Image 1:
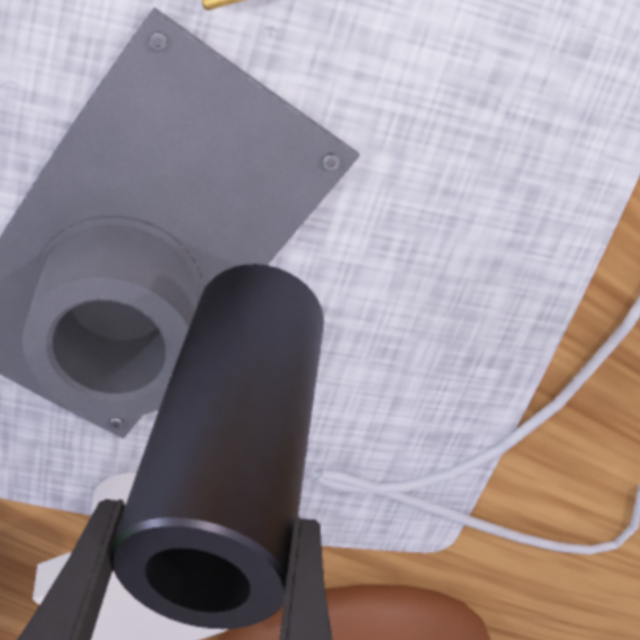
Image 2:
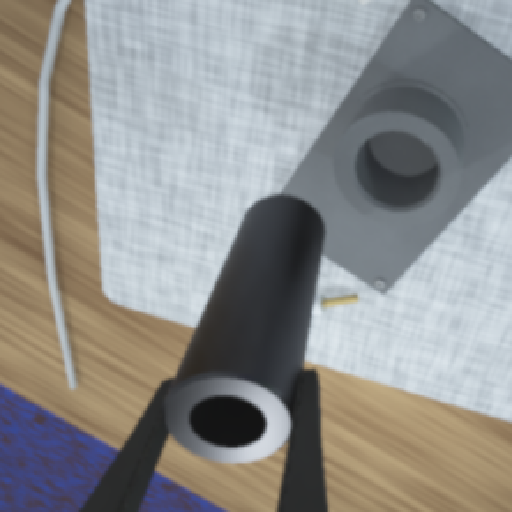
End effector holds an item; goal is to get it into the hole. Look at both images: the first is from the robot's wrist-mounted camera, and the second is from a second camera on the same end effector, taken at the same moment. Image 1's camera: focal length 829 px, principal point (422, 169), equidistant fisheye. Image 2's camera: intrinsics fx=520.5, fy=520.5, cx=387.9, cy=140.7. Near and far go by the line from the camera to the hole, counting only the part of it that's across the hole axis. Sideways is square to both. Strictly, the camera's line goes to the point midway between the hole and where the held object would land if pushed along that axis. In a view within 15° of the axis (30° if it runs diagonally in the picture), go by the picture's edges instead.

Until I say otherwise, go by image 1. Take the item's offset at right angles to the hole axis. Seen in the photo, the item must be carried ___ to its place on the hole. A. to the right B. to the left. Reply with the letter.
B

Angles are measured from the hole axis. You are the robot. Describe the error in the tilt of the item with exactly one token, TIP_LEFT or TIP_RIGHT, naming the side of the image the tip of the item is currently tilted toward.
TIP_RIGHT

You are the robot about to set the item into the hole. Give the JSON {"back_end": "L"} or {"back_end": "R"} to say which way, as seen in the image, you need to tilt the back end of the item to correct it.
{"back_end": "R"}

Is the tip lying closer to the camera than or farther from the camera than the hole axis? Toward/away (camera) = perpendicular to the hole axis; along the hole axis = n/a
closer

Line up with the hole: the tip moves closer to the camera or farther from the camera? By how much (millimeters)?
farther, 22 mm

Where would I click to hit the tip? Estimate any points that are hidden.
(260, 318)

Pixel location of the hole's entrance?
(108, 352)

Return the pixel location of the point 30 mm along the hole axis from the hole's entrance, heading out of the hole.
(95, 435)

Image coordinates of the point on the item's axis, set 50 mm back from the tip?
(221, 477)

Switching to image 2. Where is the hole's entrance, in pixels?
(395, 171)

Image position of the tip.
(283, 230)

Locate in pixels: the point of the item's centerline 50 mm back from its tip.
(252, 340)

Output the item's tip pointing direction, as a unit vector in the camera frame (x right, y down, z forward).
[-0.02, -0.41, 0.91]

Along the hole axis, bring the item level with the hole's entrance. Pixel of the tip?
(295, 211)

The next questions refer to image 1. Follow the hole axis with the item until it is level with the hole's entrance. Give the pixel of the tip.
(258, 289)
